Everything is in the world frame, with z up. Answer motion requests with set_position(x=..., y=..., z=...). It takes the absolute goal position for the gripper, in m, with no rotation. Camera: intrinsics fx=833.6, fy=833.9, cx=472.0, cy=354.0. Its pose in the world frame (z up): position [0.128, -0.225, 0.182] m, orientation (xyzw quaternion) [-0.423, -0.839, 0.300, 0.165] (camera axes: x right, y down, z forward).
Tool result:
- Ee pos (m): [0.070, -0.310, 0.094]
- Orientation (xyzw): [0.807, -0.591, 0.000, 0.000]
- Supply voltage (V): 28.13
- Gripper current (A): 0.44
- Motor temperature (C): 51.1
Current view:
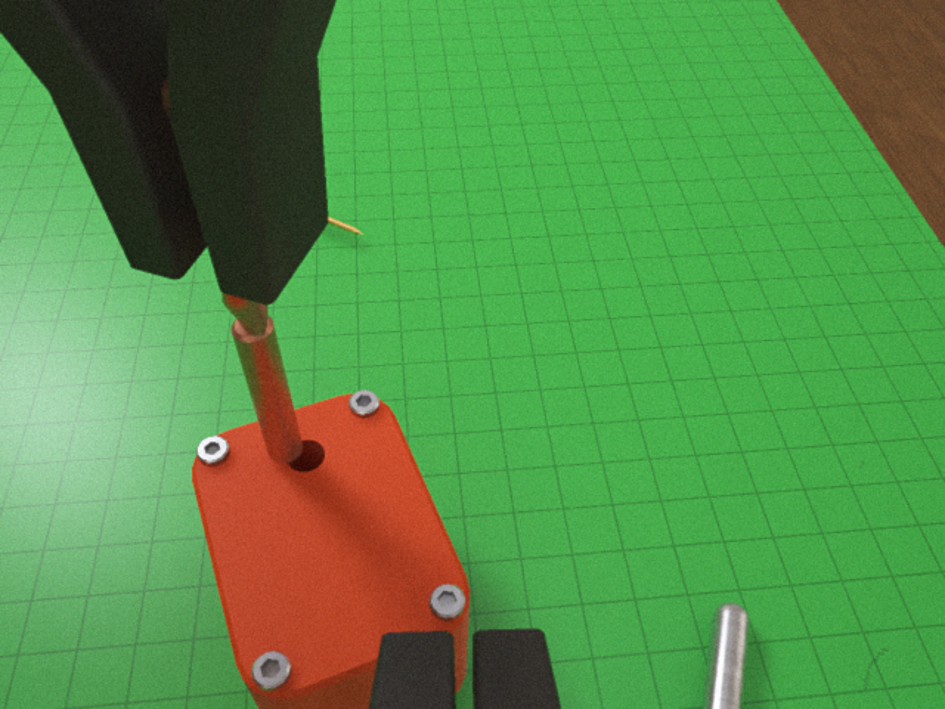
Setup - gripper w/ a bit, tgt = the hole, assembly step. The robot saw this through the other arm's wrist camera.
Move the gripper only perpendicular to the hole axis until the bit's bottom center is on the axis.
set_position(x=0.068, y=-0.306, z=0.094)
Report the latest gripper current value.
0.44 A
